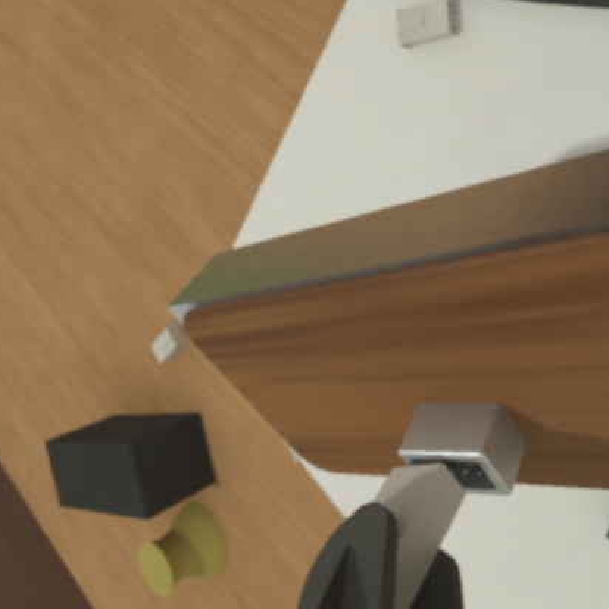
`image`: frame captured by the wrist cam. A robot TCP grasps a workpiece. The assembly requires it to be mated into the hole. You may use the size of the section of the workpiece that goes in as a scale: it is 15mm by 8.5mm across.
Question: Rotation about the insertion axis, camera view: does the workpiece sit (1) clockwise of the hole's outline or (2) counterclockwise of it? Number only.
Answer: 2

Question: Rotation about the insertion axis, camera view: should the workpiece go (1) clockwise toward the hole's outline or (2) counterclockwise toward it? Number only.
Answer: 1

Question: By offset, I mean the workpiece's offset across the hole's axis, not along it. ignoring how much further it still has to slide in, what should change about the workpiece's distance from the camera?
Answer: make it closer

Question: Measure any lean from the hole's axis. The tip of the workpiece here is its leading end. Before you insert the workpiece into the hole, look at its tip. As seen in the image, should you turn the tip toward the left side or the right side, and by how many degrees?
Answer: The left side, 8 degrees

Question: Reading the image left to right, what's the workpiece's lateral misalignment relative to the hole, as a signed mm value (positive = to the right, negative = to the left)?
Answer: -3.9 mm

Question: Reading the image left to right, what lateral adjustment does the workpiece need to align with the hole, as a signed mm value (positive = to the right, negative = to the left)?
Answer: +3.9 mm

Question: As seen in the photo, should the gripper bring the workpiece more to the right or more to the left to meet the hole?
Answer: It should bring it more to the right.

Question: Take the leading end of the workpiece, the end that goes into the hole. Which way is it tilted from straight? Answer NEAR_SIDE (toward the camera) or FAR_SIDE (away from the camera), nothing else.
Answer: FAR_SIDE

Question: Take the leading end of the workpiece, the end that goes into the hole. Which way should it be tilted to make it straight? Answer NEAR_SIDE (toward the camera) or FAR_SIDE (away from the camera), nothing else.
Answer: NEAR_SIDE

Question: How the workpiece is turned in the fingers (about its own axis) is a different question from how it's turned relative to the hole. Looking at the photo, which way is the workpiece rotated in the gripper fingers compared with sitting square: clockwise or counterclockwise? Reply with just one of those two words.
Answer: clockwise

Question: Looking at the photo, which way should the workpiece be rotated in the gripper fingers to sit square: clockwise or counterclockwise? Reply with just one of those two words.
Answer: counterclockwise
